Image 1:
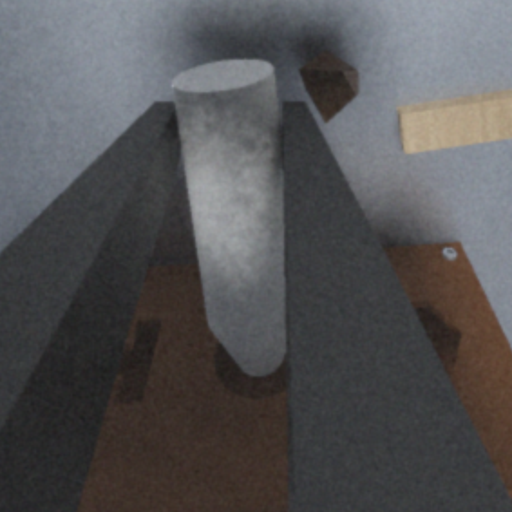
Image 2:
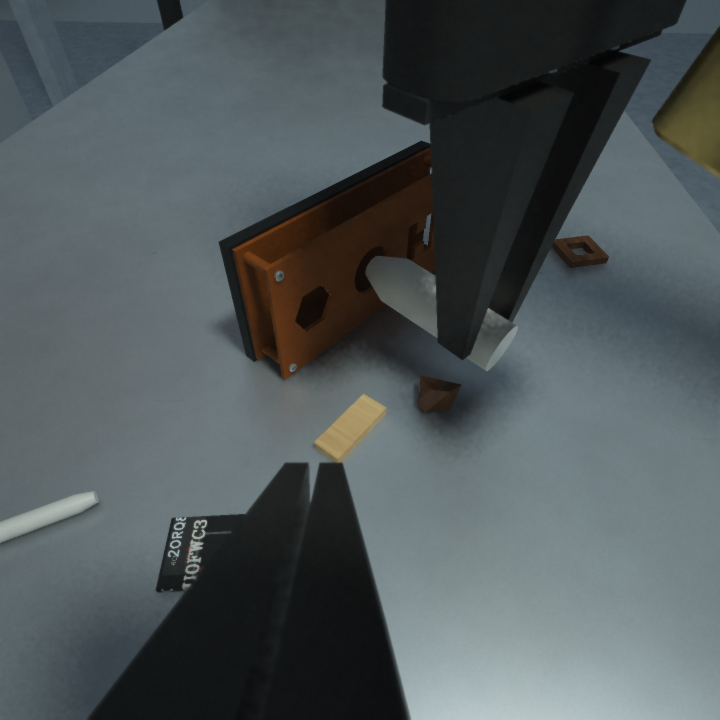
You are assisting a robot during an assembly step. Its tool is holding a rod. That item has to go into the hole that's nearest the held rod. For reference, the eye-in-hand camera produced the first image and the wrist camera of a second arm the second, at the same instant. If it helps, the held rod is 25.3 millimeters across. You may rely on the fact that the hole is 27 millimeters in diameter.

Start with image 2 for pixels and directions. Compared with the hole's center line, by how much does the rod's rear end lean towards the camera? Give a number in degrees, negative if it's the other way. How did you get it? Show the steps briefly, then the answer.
If it were straight, the rod would be seen about 58° from end-on
It's seen about 63° from end-on
Its rear end leans 63 - 58 = 5° farther from the camera, so its tip points closer to the camera
=> -5

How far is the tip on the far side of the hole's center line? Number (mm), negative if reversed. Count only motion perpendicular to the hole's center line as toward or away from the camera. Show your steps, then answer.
Image 2: tip at (373, 266), hole at (371, 270)
Image 1: tip at (261, 355), hole at (261, 348)
Let g be the gap along the axis, d the offset away from image 2's camera, and s the offset downward in image 2
s ≈ -2.1 mm
In image 2 it looks -0.2 mm out along the axis: 0.85 g + 0.53 d = -0.2
In image 1 it looks -0.5 mm across the axis (right is positive): -0.62 d + 0.79 s = -0.5
Solving: g = 0.9 mm, d = -1.9 mm
=> -1.9

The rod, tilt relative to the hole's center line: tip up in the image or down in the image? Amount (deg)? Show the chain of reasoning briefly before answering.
Tip at (373, 266)
50 mm back along its center line: (449, 315)
If it were straight, that would be at (451, 307)
The difference has a component of 8.1 px down in the image
At about 2.08 px/mm, that's 8.1 / 2.08 = 3.9 mm
Its rear end leans asin(3.9 / 50) = 4° that way, so its tip points up in the image
=> up, 4 degrees
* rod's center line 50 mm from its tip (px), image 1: (238, 185)
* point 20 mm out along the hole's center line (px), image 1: (254, 290)
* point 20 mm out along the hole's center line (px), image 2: (400, 285)
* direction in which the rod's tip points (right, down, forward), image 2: [-0.75, -0.55, 0.37]
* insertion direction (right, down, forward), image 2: [-0.74, -0.48, 0.47]
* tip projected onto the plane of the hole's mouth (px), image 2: (371, 265)
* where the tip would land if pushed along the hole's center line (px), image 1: (261, 358)

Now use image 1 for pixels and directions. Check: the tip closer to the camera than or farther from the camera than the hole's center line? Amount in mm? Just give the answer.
closer, 2.8 mm
